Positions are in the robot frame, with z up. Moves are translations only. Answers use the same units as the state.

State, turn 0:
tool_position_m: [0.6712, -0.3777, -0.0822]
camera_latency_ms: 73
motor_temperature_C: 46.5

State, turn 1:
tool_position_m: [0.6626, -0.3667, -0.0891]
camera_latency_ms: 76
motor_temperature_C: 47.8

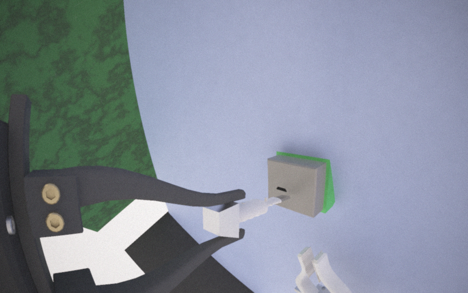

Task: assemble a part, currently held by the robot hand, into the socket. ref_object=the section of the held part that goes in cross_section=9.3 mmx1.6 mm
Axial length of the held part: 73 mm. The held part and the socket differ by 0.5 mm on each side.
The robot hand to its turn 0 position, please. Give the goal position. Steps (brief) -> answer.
Now at [0.6626, -0.3667, -0.0891]
Move by [0.0086, -0.0110, 0.0069]
x: 0.6626 + 0.0086 = 0.6712
y: -0.3667 - 0.0110 = -0.3777
z: -0.0891 + 0.0069 = -0.0822
So: [0.6712, -0.3777, -0.0822]
